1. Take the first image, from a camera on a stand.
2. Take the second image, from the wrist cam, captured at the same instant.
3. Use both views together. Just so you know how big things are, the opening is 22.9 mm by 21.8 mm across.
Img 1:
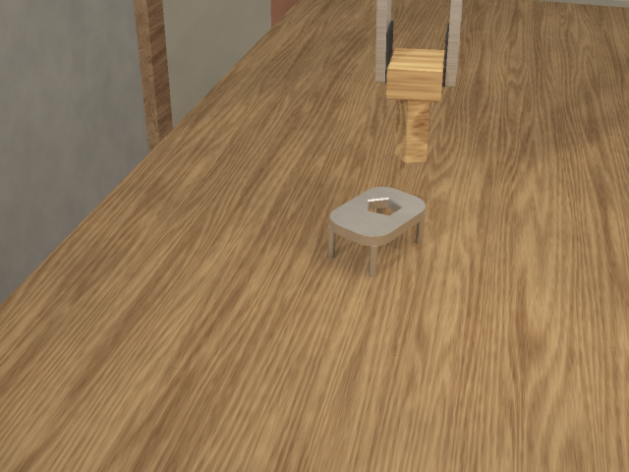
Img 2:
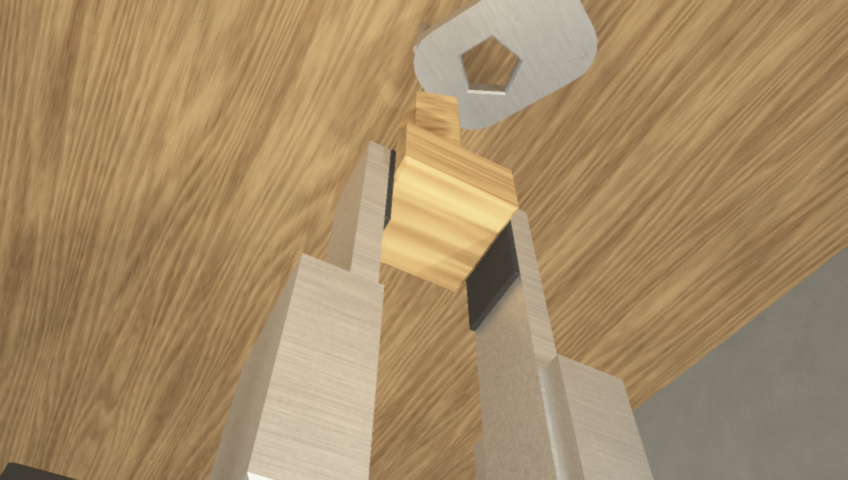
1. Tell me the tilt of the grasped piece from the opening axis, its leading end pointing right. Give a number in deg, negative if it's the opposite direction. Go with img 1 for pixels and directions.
+2

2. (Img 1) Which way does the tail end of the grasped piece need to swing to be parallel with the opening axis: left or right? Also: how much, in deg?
2° right

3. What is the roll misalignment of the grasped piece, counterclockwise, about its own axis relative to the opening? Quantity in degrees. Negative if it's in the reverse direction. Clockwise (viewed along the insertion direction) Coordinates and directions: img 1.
+29

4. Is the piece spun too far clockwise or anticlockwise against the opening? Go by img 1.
anticlockwise

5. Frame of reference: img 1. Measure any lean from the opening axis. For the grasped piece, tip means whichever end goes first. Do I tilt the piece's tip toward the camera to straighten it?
Yes.

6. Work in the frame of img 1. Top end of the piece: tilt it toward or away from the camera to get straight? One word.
away

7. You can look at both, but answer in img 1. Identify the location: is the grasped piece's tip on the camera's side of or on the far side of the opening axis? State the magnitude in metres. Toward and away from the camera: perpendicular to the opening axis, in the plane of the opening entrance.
0.0124 m to the far side

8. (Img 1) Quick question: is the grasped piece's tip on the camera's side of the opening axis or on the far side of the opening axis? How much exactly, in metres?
0.0124 m to the far side
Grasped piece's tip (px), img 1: x=412, y=155
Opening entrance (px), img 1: x=383, y=206
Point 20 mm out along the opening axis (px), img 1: x=385, y=179
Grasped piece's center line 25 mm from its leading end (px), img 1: x=414, y=120
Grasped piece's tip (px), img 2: x=431, y=119
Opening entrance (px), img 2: x=489, y=68
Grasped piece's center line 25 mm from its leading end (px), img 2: x=432, y=154
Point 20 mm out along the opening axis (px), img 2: x=490, y=91
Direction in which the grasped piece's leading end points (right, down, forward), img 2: [0.00, -0.59, 0.81]
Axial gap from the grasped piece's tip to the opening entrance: 0.0330 m
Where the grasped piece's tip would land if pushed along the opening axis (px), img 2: x=436, y=78
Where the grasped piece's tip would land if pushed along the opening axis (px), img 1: x=408, y=199

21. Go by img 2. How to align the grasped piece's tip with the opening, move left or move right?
Right
